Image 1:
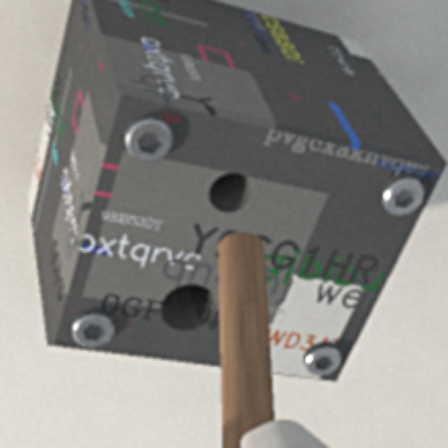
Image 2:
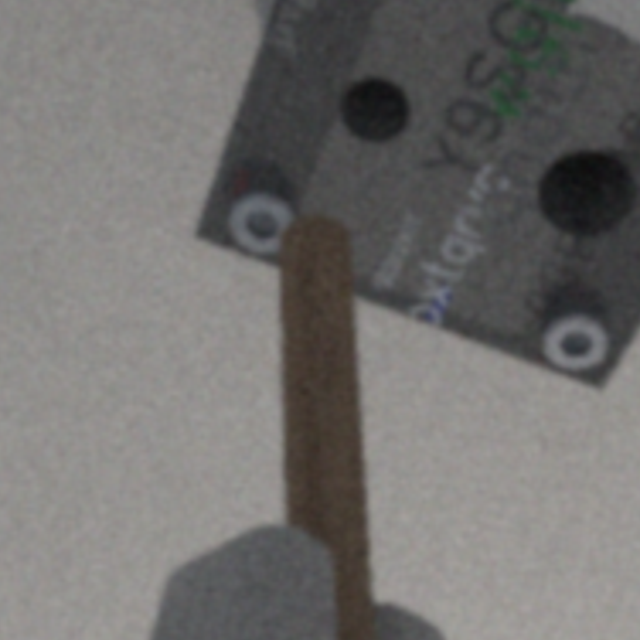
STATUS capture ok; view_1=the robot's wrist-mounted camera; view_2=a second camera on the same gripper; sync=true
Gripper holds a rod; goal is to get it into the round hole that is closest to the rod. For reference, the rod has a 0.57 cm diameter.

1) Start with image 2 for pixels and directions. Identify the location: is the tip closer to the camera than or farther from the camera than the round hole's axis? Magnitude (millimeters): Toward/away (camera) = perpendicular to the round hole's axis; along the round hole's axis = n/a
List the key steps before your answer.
Image 2: tip at (314, 242), round hole at (375, 110)
Image 1: tip at (241, 249), round hole at (230, 193)
Let g be the gap along the axis, d the offset away from image 2's camera, and s the offset to the right in image 2
s ≈ -2.4 mm
In image 2 it looks 10.6 mm out along the axis: 0.45 g + 0.89 d + 0.02 s = 10.6
In image 1 it looks 6.7 mm out along the axis: 0.54 g - 0.42 d + 0.73 s = 6.7
Solving: g = 17.9 mm, d = 2.9 mm
Final answer: Farther, 2.9 mm
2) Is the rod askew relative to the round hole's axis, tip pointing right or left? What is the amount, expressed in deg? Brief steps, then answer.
Tip at (314, 242)
20 mm back along its center line: (323, 438)
If it were straight, that would be at (277, 396)
The difference has a component of 54.4 px right
At about 14.55 px/mm, that's 54.4 / 14.55 = 3.7 mm
Its tail end leans asin(3.7 / 20) = 11° that way, so its tip points left
Final answer: Left, 11°
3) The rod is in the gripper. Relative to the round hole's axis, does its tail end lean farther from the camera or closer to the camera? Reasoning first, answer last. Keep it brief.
Tip at (314, 242)
20 mm back along its center line: (323, 438)
If it were straight, that would be at (277, 396)
The difference has a component of 35.7 px farther from the camera
At about 11.4 px/mm, that's 35.7 / 11.4 = 3.1 mm
Its tail end leans asin(3.1 / 20) = 9° that way, so its tip points closer to the camera
Final answer: Farther
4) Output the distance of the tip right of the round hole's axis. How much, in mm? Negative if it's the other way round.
-2.4
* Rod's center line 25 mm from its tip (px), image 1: (248, 410)
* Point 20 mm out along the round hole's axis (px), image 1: (264, 276)
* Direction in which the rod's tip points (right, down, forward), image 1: [-0.04, -0.80, 0.60]
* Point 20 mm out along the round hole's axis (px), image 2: (348, 232)
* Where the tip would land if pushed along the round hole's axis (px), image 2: (341, 134)
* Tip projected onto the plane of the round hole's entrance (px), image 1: (212, 176)
